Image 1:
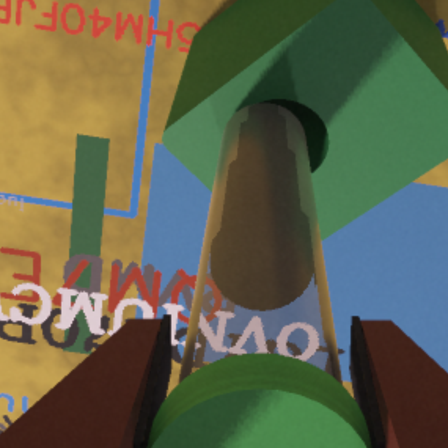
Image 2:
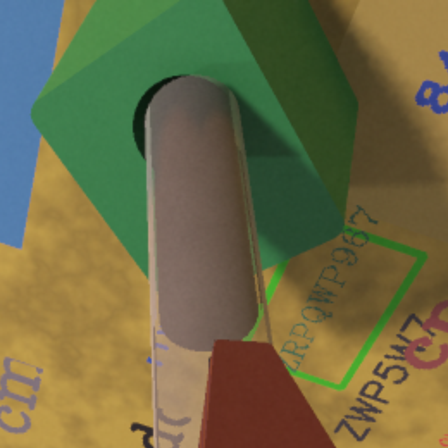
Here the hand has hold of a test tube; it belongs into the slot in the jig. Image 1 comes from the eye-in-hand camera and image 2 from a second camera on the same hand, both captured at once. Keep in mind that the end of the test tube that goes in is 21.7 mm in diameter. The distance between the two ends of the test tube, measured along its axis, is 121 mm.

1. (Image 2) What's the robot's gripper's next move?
Tilt the test tube's tail end 13.2° left, pivoting on its tip. Move the test tube 4.3 mm farther from the camera. Then guide it straight in.
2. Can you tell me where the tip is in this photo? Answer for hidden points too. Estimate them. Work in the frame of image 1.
(263, 142)
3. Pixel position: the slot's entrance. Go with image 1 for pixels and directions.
(279, 142)
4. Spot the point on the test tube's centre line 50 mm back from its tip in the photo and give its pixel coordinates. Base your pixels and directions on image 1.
(262, 222)
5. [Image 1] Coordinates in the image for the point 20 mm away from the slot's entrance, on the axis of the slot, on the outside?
(277, 186)
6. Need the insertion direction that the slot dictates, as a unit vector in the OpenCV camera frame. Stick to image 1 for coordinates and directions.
[0.03, -0.42, 0.91]
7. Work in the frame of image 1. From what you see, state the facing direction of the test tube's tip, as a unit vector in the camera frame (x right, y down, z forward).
[-0.01, -0.21, 0.98]
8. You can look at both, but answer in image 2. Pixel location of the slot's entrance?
(185, 130)
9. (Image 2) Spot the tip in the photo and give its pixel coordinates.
(191, 119)
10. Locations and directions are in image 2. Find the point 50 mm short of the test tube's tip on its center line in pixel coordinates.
(203, 257)
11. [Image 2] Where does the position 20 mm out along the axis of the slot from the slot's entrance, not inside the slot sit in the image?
(169, 174)
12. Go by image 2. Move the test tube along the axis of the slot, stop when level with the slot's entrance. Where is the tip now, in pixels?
(193, 114)
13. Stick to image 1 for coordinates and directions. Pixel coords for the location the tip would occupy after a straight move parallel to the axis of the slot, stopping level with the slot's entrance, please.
(264, 137)
